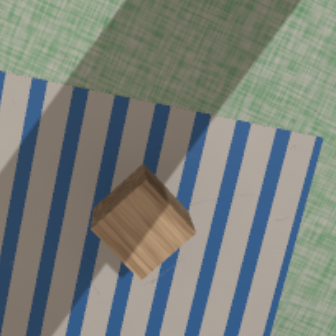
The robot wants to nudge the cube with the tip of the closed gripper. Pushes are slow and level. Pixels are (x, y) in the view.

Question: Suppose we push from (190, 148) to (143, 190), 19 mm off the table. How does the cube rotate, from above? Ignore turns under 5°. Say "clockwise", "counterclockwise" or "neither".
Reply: counterclockwise
